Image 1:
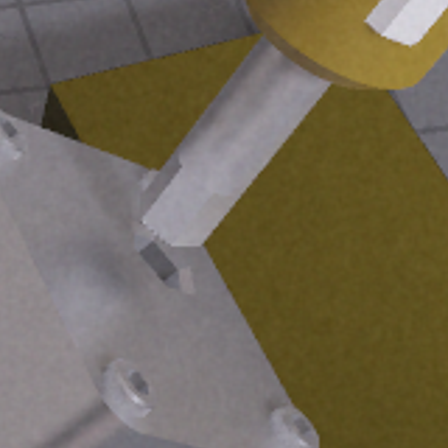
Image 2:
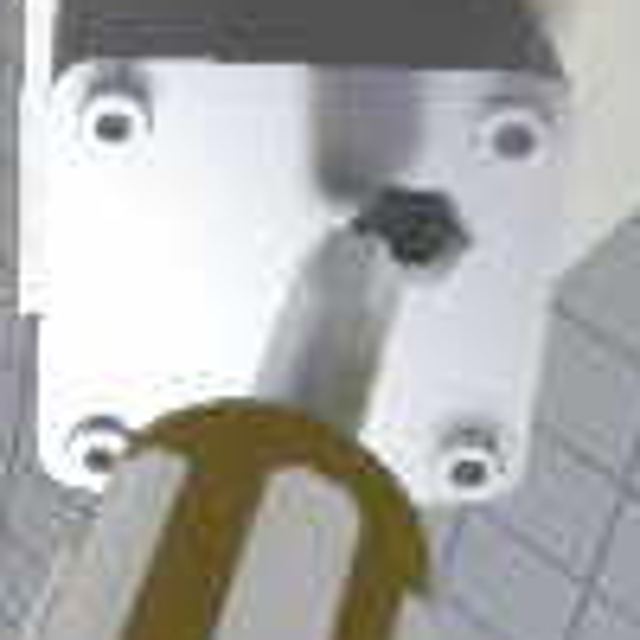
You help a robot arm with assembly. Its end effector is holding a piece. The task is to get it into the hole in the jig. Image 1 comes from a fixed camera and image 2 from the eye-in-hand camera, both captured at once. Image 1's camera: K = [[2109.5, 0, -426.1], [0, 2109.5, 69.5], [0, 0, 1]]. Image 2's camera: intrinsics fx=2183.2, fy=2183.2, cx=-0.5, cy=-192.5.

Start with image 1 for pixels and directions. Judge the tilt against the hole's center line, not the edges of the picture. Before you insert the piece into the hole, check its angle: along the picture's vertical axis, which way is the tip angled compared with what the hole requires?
Down
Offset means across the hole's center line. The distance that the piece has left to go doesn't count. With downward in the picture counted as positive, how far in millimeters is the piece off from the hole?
-2.8 mm
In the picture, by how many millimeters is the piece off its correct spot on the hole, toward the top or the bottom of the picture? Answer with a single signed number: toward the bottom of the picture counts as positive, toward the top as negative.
-2.8 mm
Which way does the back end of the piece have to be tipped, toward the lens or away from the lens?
Away from the lens
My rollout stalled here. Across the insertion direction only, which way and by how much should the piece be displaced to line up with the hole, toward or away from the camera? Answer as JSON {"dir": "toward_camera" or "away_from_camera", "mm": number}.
{"dir": "away_from_camera", "mm": 4.6}
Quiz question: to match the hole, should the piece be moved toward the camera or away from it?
Away from it
